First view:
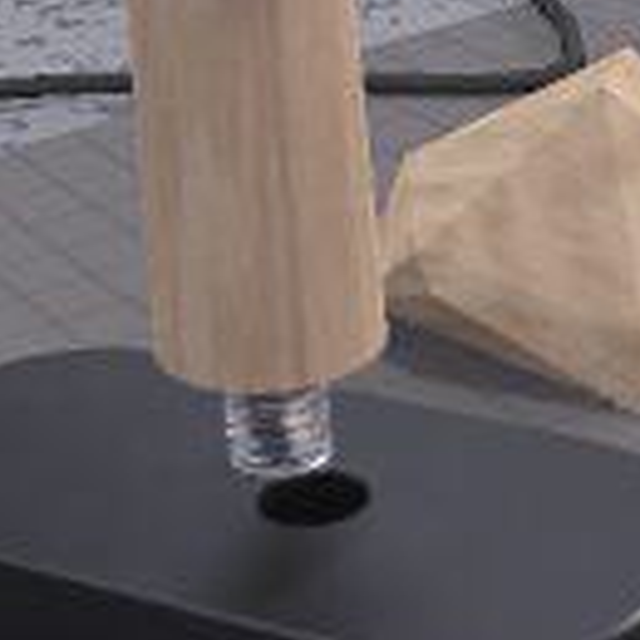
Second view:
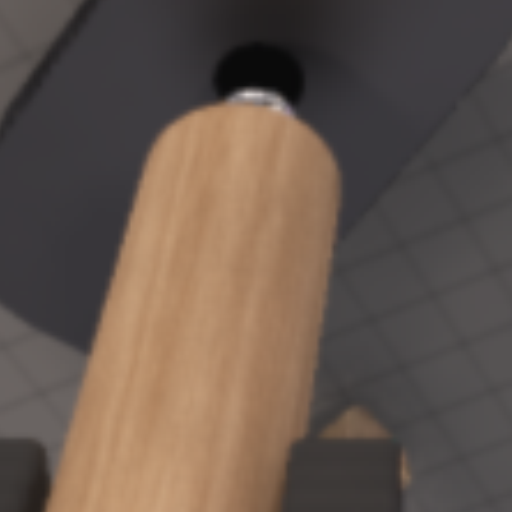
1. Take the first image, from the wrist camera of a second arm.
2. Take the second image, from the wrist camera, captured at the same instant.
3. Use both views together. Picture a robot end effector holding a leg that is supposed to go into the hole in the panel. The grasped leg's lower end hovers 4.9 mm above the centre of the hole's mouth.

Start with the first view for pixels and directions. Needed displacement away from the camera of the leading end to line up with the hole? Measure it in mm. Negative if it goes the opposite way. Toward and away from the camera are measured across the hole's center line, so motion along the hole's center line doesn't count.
0
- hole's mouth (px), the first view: (313, 498)
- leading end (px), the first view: (281, 456)
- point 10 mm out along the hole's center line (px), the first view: (304, 405)
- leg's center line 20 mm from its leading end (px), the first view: (263, 264)
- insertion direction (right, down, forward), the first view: [0.09, 0.92, 0.39]
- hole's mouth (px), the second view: (259, 82)
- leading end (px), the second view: (256, 124)
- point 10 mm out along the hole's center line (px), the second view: (249, 130)
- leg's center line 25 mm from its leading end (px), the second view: (225, 263)
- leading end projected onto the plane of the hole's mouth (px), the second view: (260, 100)
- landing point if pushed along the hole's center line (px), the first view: (285, 501)
